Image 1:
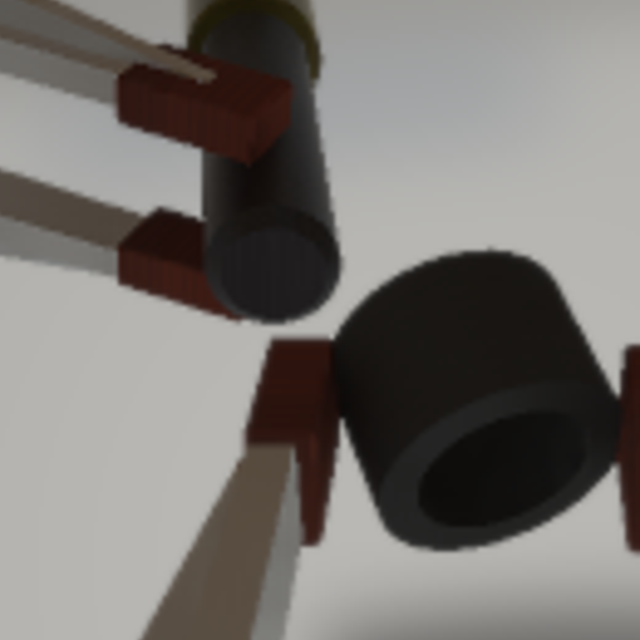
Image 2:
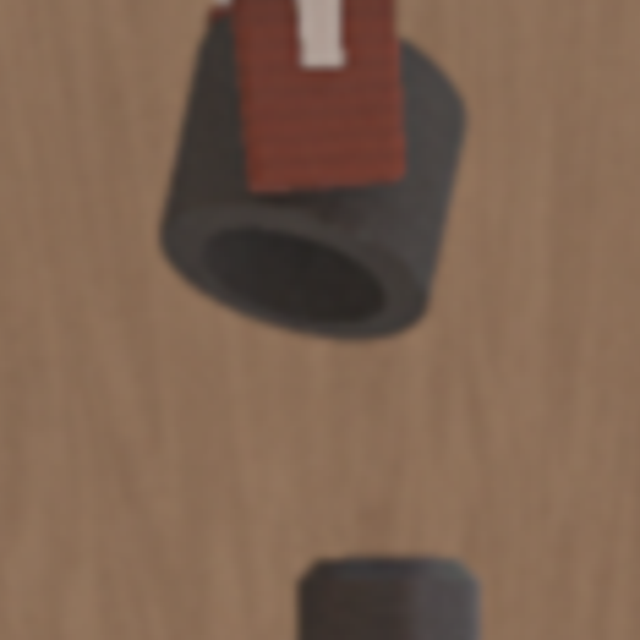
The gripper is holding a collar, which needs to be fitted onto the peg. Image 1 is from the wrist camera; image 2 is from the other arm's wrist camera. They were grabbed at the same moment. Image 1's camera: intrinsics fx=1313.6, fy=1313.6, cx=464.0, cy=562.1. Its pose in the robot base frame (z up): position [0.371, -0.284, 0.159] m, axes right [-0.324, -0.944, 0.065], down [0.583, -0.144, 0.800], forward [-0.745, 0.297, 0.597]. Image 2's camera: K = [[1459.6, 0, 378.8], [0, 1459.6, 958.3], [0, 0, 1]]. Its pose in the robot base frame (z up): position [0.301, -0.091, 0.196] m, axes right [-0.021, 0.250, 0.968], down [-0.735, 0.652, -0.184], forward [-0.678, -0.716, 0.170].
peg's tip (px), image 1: (274, 275)
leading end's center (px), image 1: (445, 342)
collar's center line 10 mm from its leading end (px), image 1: (477, 412)
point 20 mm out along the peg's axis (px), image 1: (283, 370)
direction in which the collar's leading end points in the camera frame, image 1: [-0.34, -0.81, 0.48]
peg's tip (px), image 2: (387, 557)
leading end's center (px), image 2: (293, 278)
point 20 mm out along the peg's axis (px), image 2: (387, 318)
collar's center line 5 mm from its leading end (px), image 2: (304, 227)
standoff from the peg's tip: 26.3 mm
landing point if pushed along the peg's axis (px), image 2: (297, 560)
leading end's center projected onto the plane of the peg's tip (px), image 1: (414, 219)
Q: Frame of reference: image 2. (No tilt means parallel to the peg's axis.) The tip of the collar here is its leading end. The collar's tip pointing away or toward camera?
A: toward
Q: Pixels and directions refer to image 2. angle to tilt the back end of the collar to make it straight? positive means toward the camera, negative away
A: +14°
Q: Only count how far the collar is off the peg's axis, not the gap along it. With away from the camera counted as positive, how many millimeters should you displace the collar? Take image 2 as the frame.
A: -16.4 mm
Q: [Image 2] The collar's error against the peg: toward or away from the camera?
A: Away
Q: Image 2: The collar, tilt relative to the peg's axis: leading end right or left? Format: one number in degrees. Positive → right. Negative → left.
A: -13
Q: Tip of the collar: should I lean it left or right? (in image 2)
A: Right.
